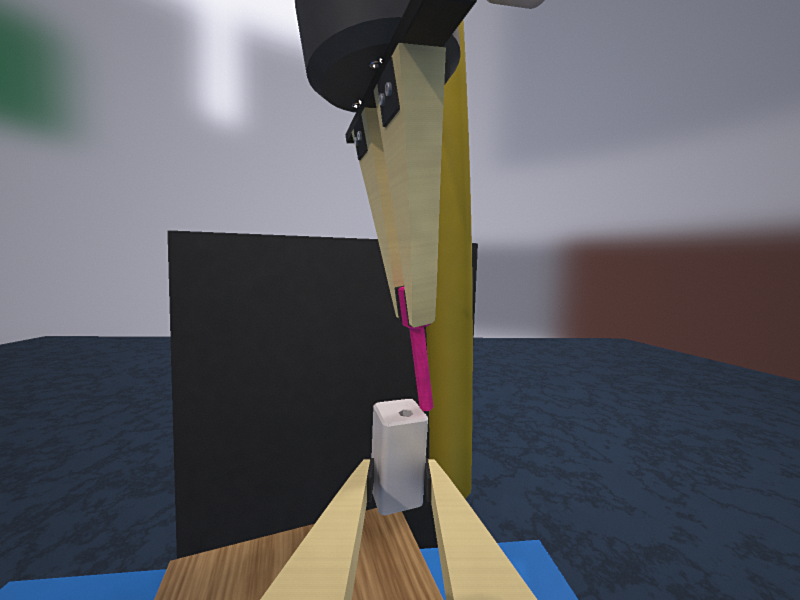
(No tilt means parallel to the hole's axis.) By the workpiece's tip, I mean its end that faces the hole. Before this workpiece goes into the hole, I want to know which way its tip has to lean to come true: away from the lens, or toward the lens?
Toward the lens
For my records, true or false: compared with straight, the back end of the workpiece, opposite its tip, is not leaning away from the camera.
True
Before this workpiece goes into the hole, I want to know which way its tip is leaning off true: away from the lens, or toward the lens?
Away from the lens
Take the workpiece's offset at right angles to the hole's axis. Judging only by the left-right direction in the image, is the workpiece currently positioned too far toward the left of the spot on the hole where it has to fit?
No
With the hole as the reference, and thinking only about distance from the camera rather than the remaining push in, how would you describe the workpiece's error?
Further from the camera than the target
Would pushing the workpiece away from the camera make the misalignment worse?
Yes
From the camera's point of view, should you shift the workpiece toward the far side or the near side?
The near side
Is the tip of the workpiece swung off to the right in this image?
Yes.
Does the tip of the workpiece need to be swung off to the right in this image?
No.
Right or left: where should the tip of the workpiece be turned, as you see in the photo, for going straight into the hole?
left
